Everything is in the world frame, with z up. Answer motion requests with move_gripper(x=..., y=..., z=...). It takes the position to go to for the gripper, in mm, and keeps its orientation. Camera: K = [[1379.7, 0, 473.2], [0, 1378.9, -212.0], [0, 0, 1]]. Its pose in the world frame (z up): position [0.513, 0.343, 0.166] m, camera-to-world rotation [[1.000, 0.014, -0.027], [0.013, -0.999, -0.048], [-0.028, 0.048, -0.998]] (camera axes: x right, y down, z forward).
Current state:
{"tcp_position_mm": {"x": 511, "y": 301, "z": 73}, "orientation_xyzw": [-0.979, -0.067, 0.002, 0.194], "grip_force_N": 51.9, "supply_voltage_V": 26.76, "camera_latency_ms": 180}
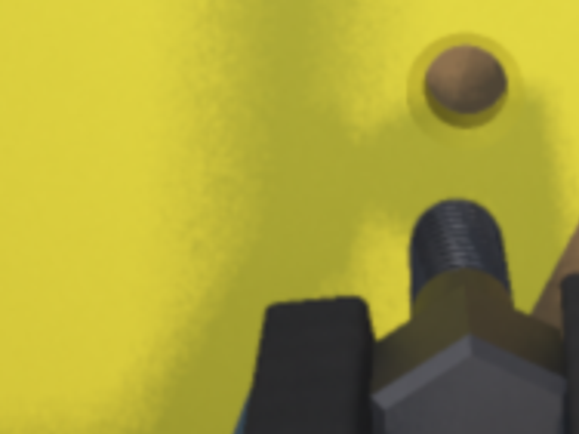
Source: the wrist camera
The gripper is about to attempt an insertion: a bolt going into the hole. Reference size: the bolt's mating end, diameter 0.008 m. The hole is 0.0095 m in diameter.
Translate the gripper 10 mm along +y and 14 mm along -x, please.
move_gripper(x=497, y=311, z=73)

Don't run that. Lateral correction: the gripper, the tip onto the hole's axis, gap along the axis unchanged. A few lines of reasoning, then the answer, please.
Now at {"x": 511, "y": 301, "z": 73}
Move by {"x": 0, "y": 3, "z": 0}
x: 511 + 0 = 511
y: 301 + 3 = 304
z: 73 + 0 = 73
So: move_gripper(x=511, y=304, z=73)
